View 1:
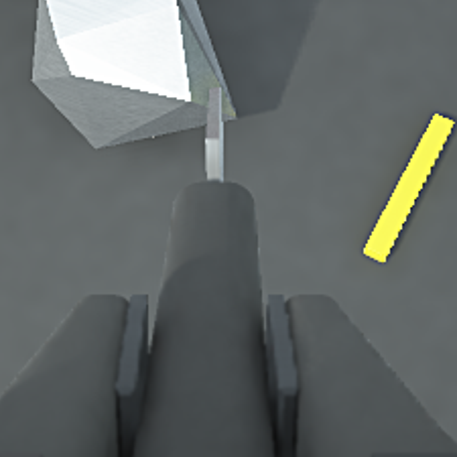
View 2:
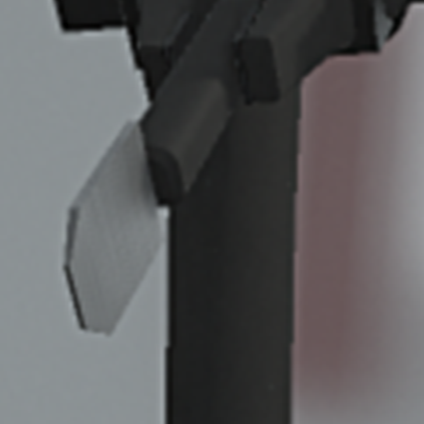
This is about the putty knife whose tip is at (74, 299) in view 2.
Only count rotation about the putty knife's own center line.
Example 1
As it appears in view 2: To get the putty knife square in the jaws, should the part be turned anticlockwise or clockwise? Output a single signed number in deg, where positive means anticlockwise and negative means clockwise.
2
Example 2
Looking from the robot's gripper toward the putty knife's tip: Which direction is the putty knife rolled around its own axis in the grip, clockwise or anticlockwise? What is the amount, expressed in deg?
2° anticlockwise
